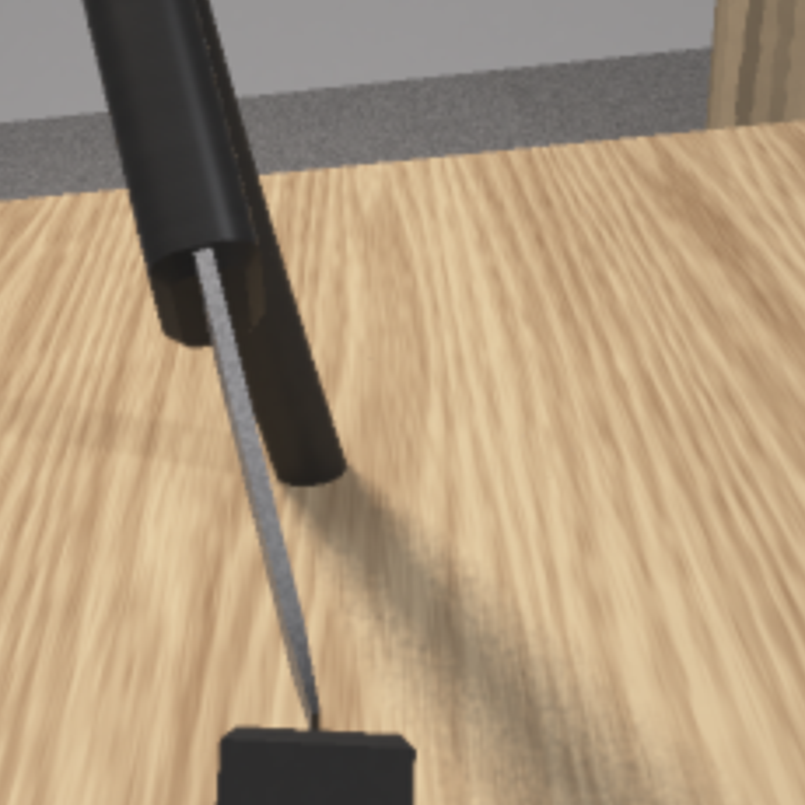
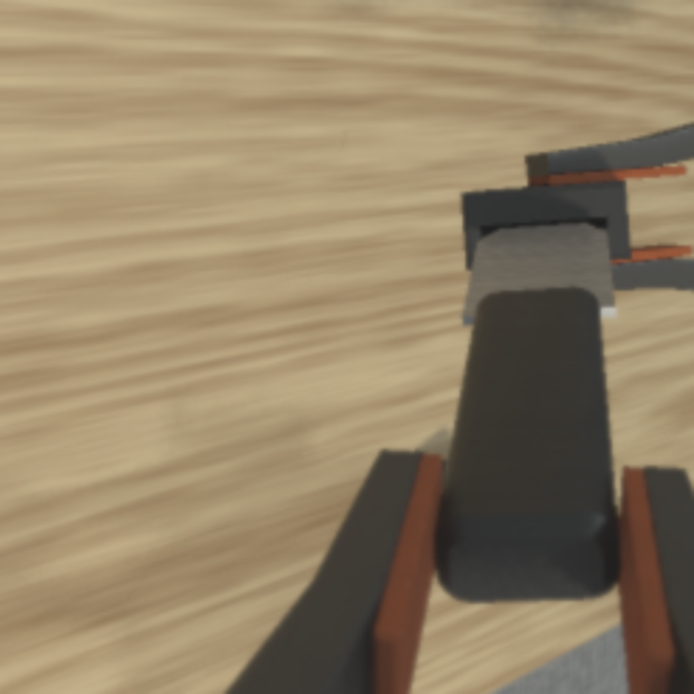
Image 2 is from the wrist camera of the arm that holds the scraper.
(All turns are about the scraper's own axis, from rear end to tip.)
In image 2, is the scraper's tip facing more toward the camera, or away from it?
away
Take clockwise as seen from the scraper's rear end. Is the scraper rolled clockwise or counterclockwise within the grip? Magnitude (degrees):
7° counterclockwise
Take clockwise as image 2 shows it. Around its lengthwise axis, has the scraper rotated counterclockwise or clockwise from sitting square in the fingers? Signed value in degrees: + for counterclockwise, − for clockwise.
7
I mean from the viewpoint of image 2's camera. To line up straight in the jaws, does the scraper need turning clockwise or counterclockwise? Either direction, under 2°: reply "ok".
clockwise
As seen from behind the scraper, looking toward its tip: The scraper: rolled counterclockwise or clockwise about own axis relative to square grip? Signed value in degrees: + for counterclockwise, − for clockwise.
7
